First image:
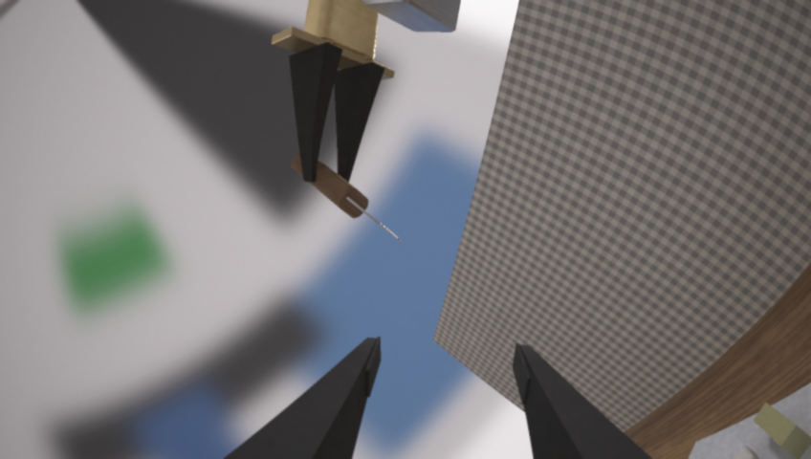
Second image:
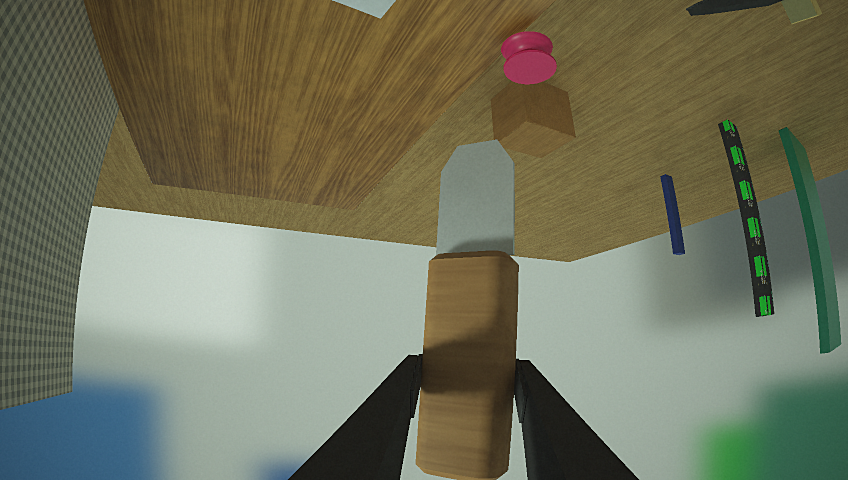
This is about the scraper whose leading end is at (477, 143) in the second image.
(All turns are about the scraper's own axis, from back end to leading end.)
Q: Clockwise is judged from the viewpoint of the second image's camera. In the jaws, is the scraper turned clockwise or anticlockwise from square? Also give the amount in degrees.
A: Anticlockwise, 24°
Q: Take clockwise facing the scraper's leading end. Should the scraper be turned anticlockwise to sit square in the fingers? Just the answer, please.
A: Yes
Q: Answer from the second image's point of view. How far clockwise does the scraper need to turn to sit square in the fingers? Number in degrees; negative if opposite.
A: +24
